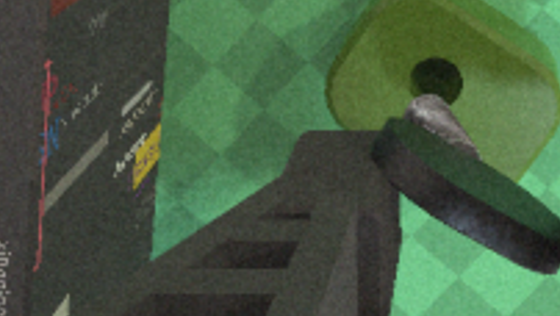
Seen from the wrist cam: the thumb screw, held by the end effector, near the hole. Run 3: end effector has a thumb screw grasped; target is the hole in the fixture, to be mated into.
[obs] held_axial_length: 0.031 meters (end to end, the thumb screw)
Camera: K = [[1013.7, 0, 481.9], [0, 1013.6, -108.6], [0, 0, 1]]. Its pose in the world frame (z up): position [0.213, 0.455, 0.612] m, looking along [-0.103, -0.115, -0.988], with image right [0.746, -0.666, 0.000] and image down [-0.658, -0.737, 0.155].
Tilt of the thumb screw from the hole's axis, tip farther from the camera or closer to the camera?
farther

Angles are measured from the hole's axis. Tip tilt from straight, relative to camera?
4° away from the camera.

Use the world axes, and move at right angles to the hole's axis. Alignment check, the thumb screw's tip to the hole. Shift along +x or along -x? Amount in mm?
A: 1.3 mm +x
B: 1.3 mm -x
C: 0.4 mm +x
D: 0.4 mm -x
A

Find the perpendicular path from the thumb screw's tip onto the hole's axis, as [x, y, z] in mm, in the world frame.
[1.3, 0.3, 0.0]

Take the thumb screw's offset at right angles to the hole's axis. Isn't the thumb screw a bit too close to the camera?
No
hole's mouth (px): (435, 83)
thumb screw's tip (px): (426, 117)
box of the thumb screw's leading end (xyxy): [402, 94, 449, 140]
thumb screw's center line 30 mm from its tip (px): (491, 225)
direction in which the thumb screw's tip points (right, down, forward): [-0.25, -0.12, 0.96]
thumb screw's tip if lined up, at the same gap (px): (432, 108)
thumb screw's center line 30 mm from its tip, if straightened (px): (408, 239)
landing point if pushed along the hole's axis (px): (429, 91)
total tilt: 15°
